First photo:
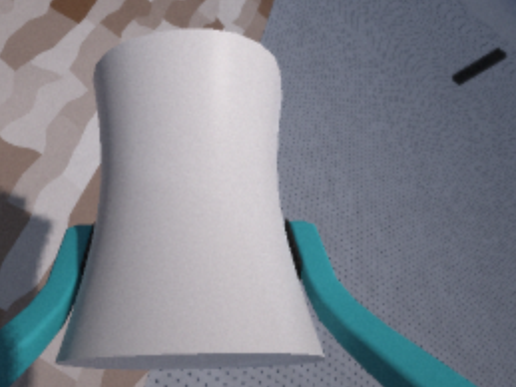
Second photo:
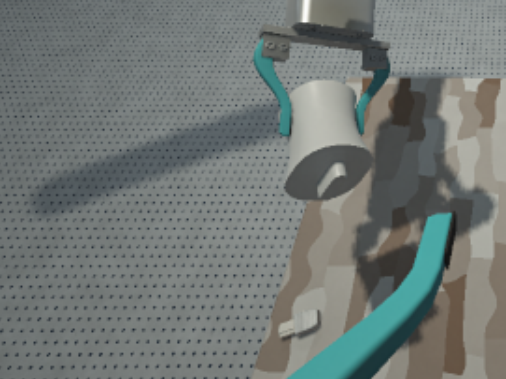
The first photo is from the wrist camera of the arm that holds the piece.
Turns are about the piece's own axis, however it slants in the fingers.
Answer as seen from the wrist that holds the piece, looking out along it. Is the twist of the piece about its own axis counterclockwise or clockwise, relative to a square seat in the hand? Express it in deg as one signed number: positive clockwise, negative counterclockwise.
-11

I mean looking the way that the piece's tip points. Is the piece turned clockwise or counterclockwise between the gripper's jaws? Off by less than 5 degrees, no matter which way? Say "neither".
counterclockwise
